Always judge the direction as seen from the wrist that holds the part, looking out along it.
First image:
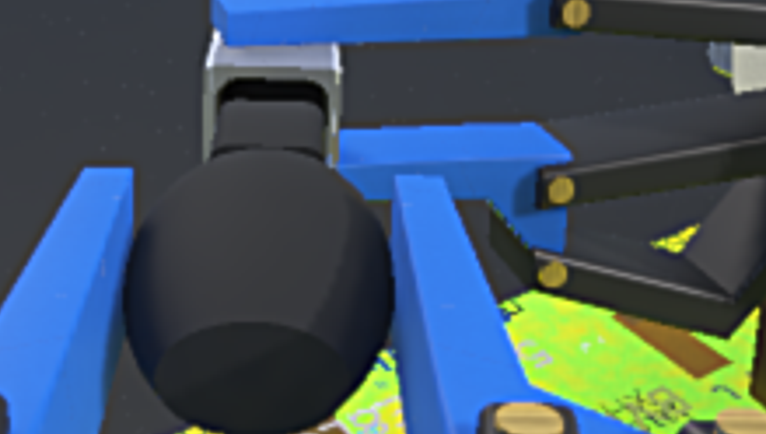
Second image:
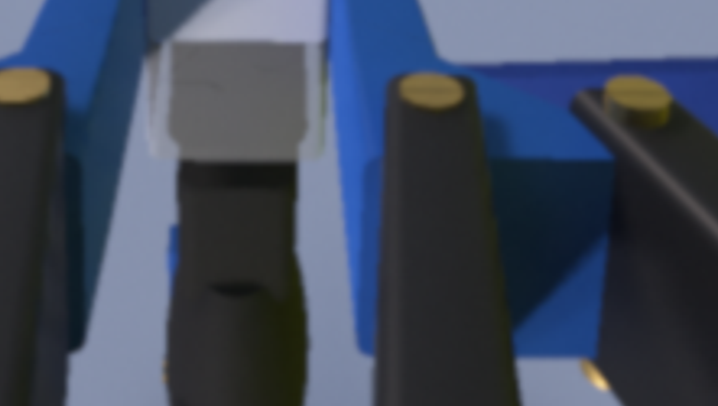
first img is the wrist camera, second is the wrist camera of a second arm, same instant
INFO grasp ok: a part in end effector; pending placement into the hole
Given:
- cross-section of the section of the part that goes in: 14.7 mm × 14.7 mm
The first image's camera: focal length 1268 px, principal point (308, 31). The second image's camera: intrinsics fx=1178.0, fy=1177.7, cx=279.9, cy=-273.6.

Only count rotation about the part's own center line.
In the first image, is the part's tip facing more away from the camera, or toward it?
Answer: away
